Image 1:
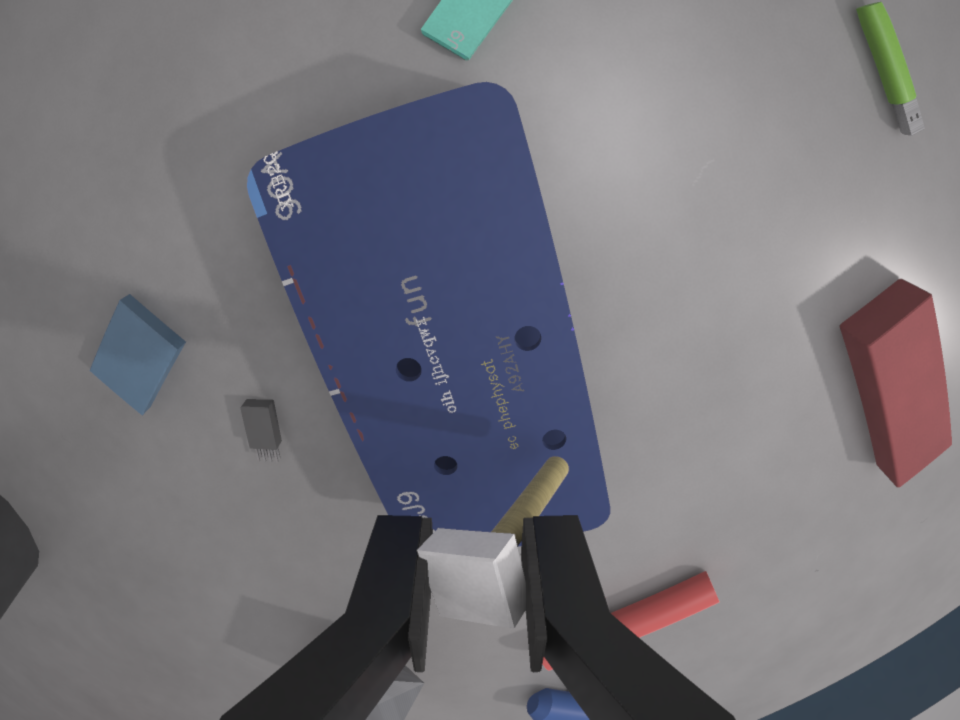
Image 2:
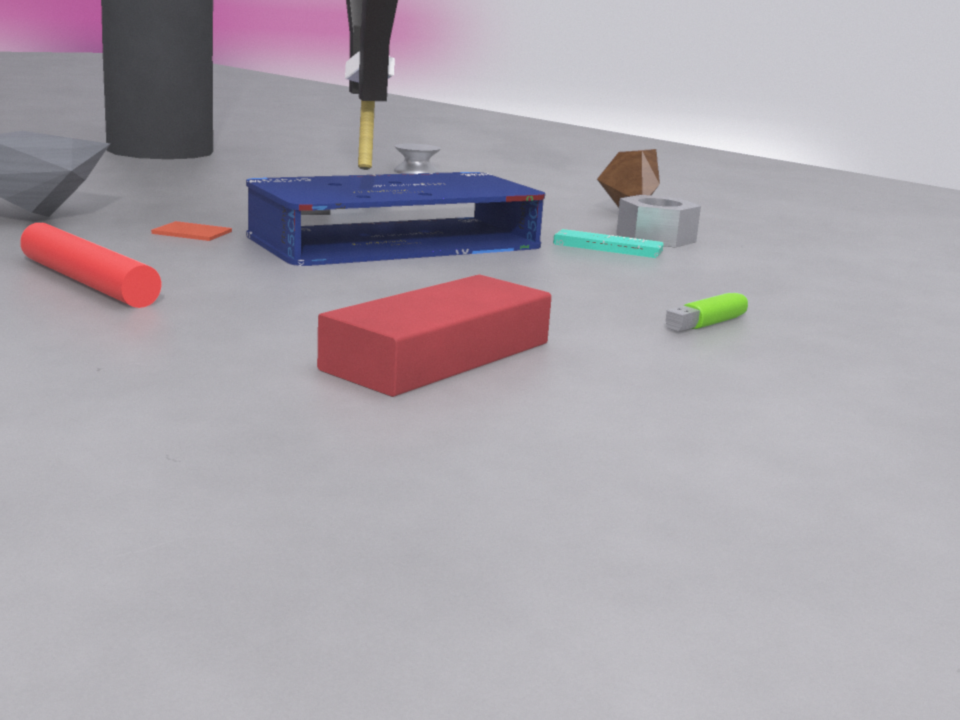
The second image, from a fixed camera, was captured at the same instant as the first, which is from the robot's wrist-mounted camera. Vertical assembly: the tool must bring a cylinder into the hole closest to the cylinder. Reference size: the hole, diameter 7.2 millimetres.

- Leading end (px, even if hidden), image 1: [558, 465]
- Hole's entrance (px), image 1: [554, 439]
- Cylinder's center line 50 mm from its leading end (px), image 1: [474, 579]
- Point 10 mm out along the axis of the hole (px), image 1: [558, 459]
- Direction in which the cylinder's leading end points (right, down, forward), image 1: [0.45, -0.30, 0.84]
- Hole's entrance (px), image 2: [363, 196]
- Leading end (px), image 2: [364, 168]
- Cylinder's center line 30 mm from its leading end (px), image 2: [367, 107]
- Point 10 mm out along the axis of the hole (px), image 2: [363, 175]
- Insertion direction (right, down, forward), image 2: [-0.06, 0.94, 0.32]
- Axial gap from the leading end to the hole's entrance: 13.4 mm
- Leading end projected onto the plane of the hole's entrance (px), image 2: [363, 196]
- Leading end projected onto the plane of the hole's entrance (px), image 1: [552, 438]
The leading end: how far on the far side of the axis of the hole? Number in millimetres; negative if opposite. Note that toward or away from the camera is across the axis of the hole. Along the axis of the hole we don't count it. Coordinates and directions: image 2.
0.7
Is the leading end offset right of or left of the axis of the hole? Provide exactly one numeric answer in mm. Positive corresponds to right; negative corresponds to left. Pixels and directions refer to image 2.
0.3
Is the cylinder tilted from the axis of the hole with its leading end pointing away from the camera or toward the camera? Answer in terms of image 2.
Toward
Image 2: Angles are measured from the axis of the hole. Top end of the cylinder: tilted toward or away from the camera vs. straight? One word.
away
